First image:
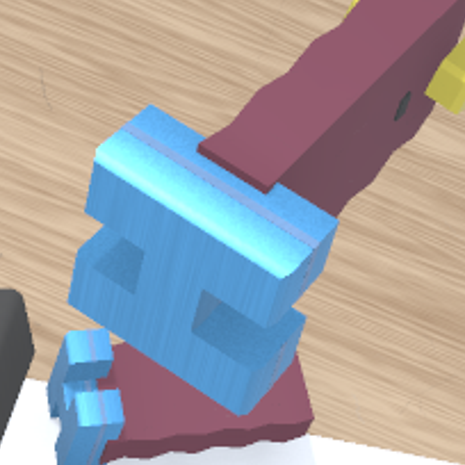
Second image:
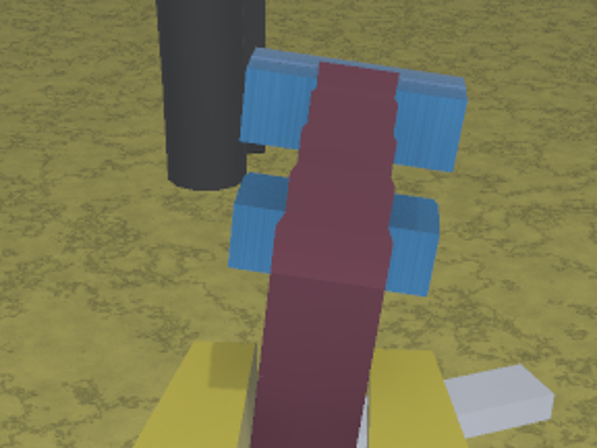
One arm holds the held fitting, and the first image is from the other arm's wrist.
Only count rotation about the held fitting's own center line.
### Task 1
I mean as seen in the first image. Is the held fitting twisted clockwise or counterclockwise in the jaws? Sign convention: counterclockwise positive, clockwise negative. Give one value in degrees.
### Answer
6.1
